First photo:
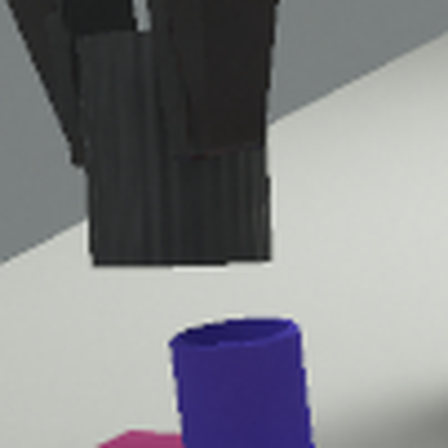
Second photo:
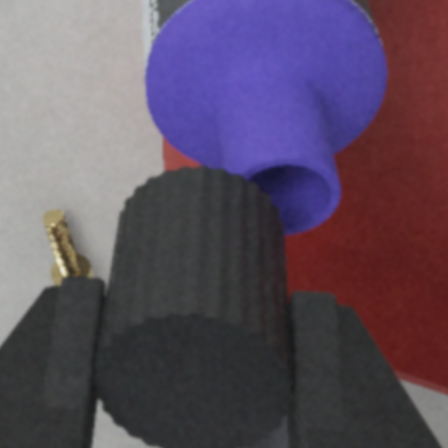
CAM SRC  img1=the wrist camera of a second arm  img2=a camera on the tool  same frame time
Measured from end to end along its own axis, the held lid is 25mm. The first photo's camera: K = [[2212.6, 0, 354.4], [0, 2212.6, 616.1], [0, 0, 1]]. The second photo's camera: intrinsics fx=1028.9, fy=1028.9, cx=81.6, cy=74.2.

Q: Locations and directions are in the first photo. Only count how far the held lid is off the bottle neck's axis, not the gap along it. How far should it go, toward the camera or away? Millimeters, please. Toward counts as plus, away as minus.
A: +10 mm

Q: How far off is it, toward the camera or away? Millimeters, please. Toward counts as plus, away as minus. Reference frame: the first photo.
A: -10 mm

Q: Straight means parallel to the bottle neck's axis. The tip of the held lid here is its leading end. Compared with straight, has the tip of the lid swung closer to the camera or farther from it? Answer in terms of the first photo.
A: closer

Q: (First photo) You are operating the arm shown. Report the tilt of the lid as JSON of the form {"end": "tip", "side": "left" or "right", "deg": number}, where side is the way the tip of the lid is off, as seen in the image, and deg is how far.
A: {"end": "tip", "side": "left", "deg": 5}

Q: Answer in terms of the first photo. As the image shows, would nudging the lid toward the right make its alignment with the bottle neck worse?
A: No

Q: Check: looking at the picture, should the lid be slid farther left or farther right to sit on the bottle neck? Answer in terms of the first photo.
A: Farther right
